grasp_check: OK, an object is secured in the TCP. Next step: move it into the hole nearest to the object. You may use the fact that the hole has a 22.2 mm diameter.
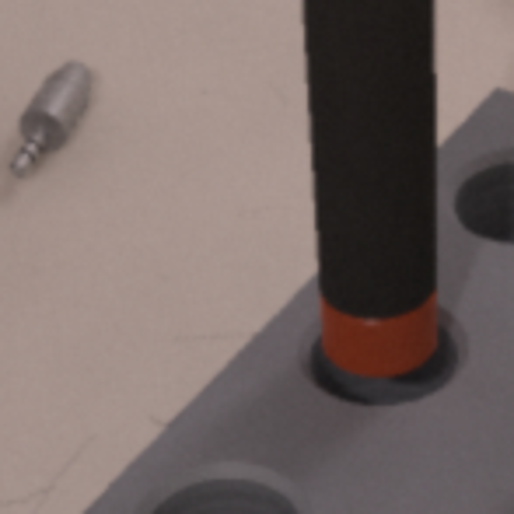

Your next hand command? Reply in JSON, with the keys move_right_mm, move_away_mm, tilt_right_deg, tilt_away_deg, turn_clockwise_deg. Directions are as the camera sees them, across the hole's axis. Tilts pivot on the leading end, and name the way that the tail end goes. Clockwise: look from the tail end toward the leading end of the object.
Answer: {"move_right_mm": 0.4, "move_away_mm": 1.0, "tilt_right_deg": 0, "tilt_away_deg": 0, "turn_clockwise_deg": 0}
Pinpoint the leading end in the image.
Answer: (379, 343)
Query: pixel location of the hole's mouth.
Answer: (383, 348)
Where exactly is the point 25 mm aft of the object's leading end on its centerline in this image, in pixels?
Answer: (375, 203)
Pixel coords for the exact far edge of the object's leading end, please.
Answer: (378, 311)
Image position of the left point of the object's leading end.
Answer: (329, 346)
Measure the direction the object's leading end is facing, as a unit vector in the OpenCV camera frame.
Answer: [0.07, 0.65, 0.76]
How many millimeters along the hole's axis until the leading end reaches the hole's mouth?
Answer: 1.7 mm
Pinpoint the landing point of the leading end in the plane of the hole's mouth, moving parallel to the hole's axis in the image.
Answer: (380, 352)
